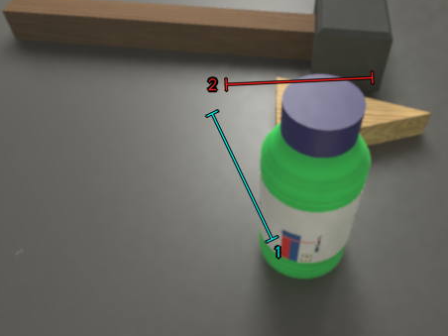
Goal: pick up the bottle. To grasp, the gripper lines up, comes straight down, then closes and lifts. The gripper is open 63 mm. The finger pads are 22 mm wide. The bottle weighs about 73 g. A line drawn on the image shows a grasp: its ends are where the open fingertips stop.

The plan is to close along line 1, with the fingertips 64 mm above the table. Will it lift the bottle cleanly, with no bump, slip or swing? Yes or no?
No
